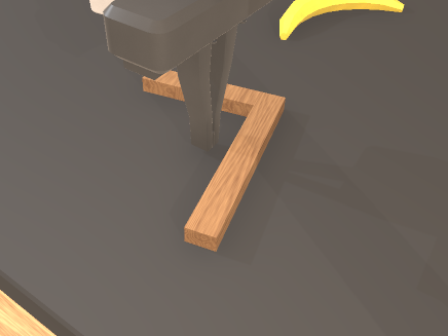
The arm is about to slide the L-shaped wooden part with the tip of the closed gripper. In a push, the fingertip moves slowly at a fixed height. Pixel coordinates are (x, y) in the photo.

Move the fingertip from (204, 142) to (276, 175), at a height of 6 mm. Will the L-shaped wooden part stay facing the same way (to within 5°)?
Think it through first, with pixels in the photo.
In the photo, it goes mostly right.
The center of mass is at (224, 129).
The push's line passes below the center of mass.
Pushing right, below the center of mass, turns it counterclockwise.
Answer: No.
